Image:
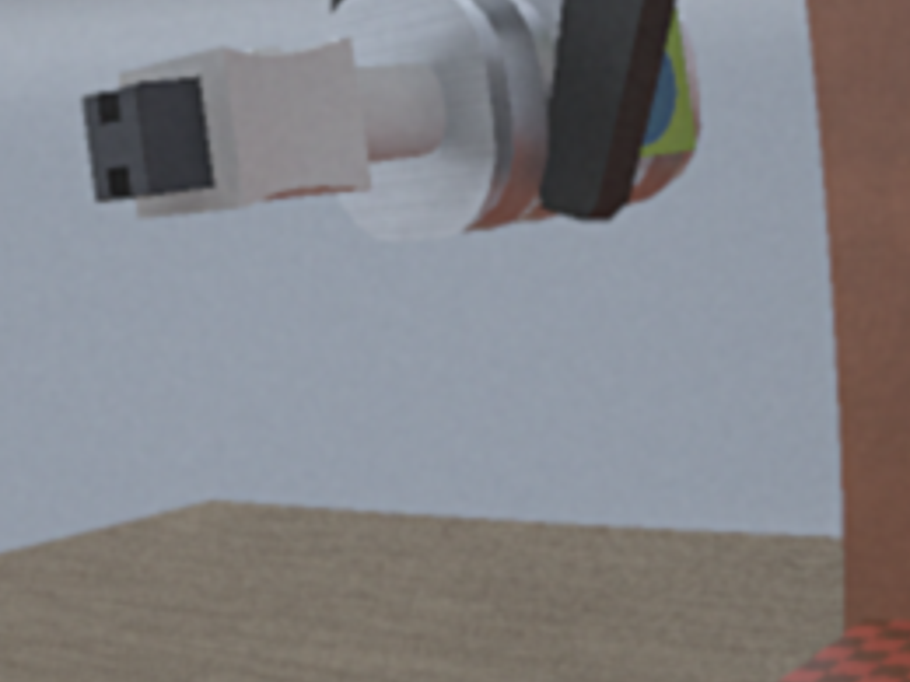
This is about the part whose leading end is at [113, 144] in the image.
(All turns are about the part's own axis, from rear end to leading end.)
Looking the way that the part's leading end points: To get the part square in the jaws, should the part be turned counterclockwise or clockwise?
counterclockwise

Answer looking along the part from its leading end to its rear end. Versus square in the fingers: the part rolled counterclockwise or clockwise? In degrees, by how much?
15° counterclockwise

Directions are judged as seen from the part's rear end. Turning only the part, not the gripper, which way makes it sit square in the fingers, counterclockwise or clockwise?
counterclockwise

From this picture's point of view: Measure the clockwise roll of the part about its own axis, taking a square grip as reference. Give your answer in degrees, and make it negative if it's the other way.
-15

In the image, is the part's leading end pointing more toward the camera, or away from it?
toward
